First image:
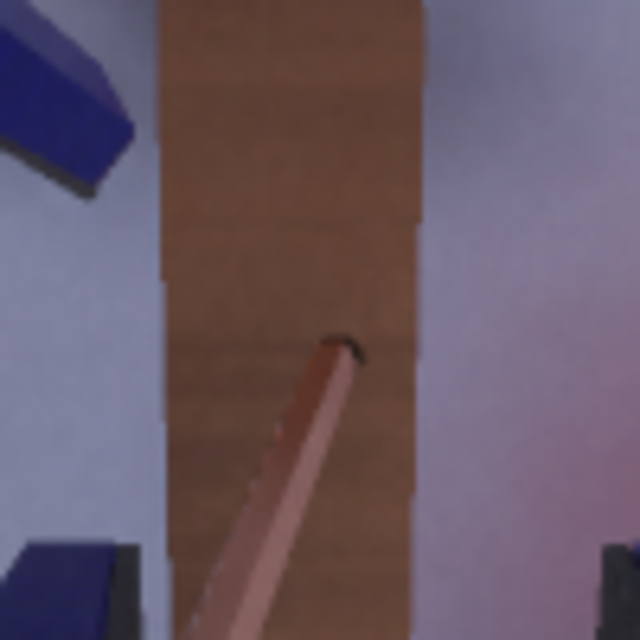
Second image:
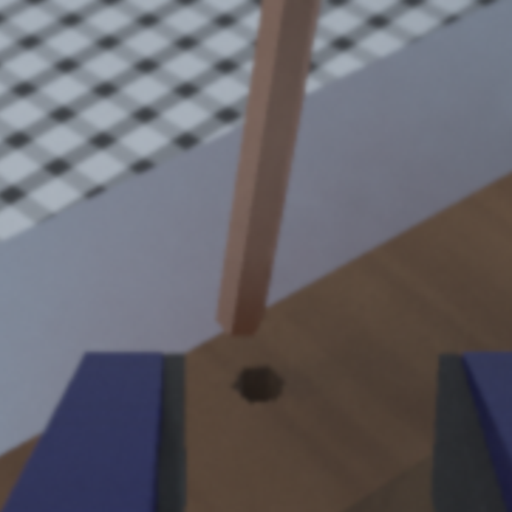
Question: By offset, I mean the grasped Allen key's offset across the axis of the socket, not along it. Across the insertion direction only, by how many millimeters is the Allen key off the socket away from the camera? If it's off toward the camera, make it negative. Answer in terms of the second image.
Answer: -3.4 mm
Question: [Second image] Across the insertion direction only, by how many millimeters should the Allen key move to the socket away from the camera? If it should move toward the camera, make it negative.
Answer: +3.4 mm
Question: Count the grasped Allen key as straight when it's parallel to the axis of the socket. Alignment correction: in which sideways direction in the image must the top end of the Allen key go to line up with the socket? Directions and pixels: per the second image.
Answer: Left
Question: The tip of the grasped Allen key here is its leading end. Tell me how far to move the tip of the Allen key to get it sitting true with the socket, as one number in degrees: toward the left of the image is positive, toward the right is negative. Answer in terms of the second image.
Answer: -4°
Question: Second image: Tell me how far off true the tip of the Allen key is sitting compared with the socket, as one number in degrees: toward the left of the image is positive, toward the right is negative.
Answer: 4°
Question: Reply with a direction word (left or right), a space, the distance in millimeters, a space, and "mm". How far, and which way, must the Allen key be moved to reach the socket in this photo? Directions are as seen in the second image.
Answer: right 2.3 mm
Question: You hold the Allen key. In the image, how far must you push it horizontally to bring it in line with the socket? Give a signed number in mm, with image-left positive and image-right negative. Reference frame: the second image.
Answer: -2.3 mm
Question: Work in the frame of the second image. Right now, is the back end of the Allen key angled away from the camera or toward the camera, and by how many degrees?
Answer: Toward the camera, 8 degrees
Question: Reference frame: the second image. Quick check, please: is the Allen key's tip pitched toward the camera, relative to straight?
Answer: No
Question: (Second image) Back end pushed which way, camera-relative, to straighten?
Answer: Away from the camera.
